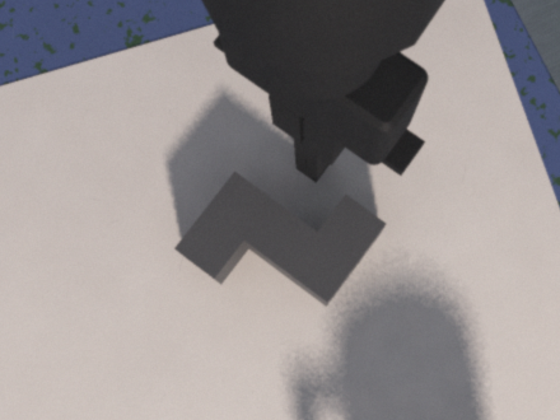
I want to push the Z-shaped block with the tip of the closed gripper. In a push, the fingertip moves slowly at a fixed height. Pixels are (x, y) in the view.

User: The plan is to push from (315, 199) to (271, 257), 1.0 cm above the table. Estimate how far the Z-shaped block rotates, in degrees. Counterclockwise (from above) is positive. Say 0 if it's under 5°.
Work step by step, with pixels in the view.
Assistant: In the view, it goes mostly down.
The center of mass is at (281, 240).
The push's line passes through the center of mass.
Pushing down, through the center of mass, slides it with almost no turn.
Answer: 0
